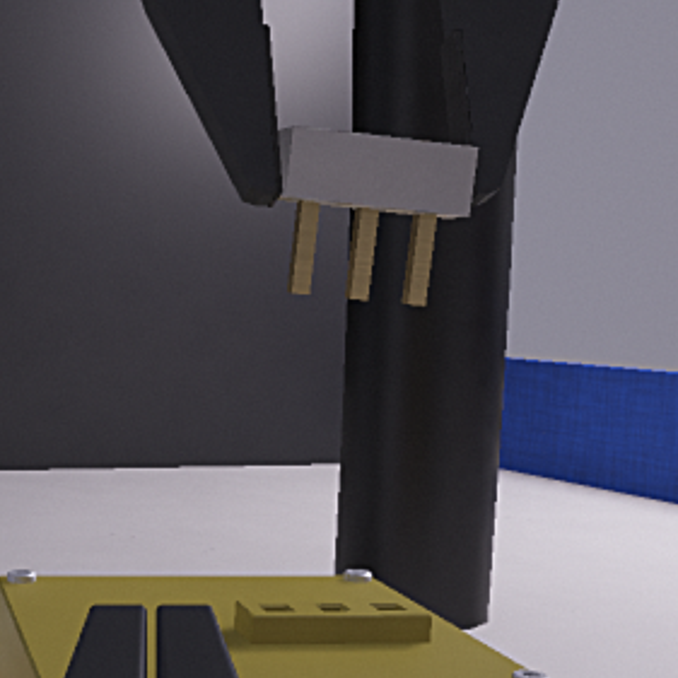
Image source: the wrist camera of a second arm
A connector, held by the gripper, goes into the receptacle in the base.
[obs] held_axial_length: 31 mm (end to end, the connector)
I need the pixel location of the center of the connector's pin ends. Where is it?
(356, 299)
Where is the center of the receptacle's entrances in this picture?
(332, 607)
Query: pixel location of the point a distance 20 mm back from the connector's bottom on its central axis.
(368, 196)
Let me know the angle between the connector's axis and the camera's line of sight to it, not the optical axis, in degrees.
88.7°
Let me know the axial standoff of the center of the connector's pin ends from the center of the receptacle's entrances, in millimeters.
62.6 mm
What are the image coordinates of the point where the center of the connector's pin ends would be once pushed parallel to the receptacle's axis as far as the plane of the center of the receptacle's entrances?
(337, 607)
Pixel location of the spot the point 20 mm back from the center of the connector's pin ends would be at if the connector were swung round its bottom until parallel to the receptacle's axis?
(362, 196)
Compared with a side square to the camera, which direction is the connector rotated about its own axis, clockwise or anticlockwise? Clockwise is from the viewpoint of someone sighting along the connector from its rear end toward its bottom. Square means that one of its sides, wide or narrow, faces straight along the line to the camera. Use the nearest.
Anticlockwise
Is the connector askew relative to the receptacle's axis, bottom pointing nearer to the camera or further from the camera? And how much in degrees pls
Further, 1.8°
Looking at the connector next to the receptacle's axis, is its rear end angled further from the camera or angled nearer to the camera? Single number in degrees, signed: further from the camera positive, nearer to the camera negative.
-1.8
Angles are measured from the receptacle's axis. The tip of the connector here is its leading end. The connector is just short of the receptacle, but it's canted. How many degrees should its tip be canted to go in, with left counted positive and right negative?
-3.5°
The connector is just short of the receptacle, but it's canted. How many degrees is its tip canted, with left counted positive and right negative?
+3.5°
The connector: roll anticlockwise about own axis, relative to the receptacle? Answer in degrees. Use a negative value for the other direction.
-2.0
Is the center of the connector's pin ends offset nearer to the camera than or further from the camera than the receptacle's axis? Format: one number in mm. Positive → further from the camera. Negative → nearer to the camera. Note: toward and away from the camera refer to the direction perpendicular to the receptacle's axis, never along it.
-0.1
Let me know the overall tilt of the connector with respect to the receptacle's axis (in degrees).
4.0°
